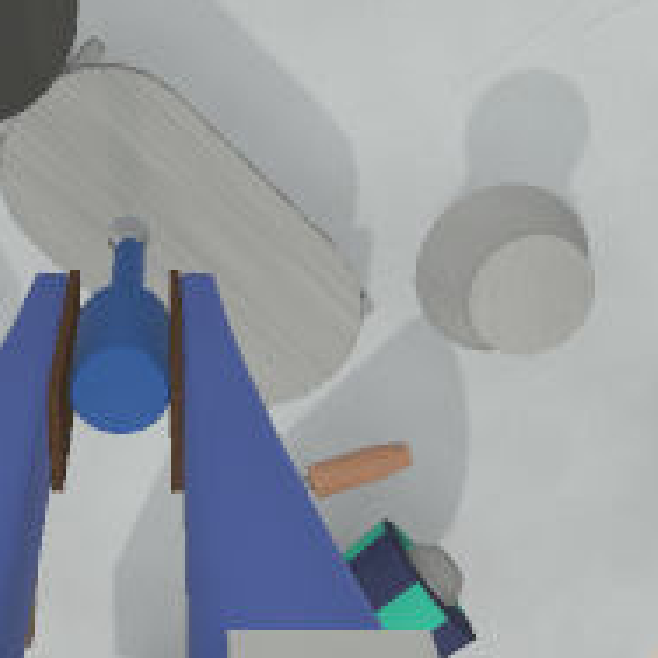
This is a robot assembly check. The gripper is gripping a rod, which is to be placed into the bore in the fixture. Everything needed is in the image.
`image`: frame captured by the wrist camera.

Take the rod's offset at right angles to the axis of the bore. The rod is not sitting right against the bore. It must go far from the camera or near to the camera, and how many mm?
Near to the camera, by 1.2 mm.
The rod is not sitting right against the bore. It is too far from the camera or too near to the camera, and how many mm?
Too far from the camera, by 1.2 mm.
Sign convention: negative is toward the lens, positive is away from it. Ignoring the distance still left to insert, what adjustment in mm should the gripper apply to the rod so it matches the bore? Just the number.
-1.2
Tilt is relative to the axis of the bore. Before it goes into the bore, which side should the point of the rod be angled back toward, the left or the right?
It should be angled back toward the left.
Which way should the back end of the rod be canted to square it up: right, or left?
It should be canted right.
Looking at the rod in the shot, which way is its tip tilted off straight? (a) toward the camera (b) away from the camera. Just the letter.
a
